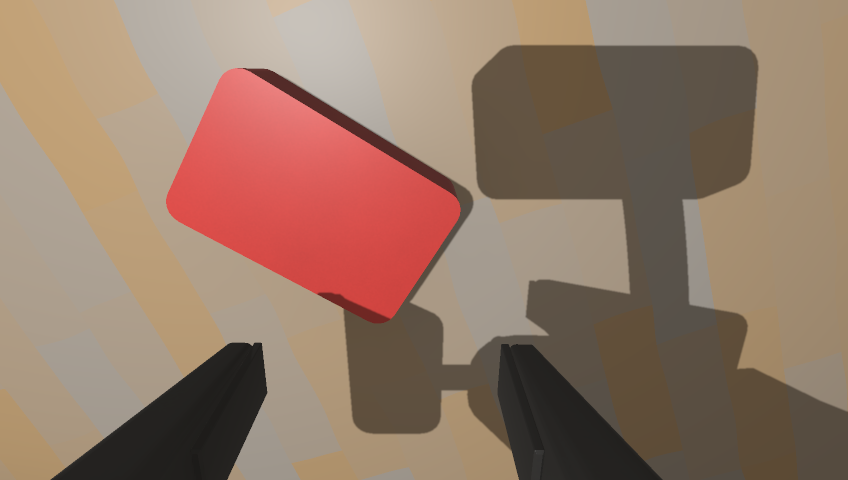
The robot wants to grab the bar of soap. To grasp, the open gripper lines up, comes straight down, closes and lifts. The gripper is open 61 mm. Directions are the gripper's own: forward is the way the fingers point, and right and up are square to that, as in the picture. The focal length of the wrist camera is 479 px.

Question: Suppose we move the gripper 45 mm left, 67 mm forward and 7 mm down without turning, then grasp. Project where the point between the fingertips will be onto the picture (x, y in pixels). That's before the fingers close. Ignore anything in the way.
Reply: (280, 283)

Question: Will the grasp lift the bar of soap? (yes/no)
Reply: no

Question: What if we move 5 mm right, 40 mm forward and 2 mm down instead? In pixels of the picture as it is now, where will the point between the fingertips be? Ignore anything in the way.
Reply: (406, 305)

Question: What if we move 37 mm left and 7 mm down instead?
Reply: (241, 389)

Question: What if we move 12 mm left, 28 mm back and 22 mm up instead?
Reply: (307, 357)

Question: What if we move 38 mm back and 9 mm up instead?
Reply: (367, 450)
